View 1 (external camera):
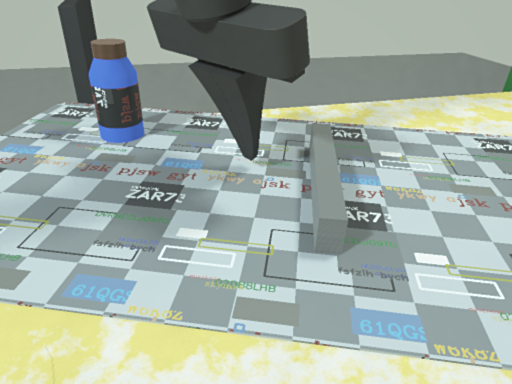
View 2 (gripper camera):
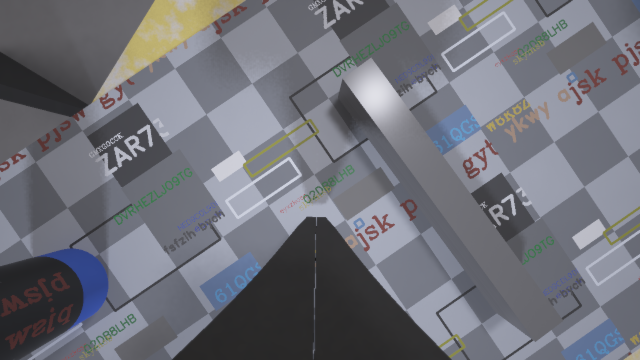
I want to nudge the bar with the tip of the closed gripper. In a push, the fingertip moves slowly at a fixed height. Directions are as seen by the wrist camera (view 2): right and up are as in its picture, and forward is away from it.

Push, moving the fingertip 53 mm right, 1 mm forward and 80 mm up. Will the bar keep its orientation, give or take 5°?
No.

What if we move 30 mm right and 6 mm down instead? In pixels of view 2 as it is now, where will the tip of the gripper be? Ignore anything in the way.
[370, 232]

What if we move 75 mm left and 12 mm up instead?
[181, 200]
